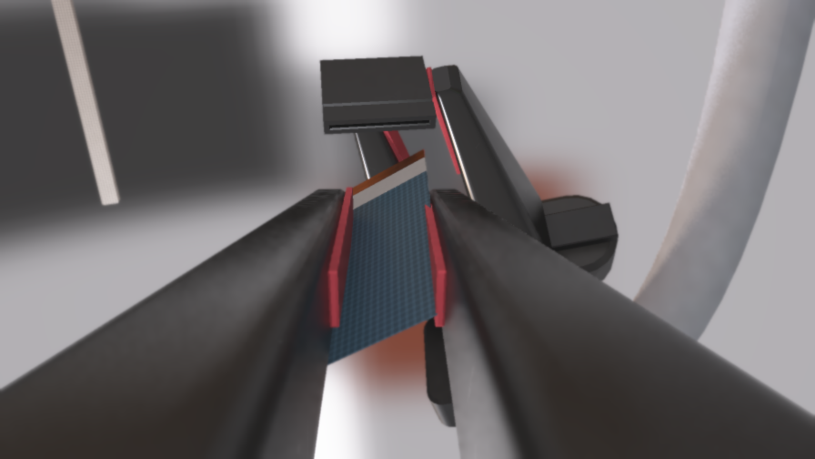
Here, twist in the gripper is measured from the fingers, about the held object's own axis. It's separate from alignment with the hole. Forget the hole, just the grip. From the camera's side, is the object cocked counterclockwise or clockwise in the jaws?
counterclockwise
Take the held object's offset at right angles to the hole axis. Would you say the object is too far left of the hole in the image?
Yes
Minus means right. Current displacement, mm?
1 mm
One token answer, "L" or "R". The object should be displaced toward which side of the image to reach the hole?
R
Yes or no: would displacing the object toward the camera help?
Yes
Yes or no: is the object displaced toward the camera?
No
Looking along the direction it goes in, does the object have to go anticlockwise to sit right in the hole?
No
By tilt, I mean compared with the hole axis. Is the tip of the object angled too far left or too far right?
Too far right
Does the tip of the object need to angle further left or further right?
Further left
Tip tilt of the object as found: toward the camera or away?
As found, the tip is tilted 19° away from the camera.
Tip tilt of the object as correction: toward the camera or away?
As correction, the tip should be tilted 19° toward the camera.
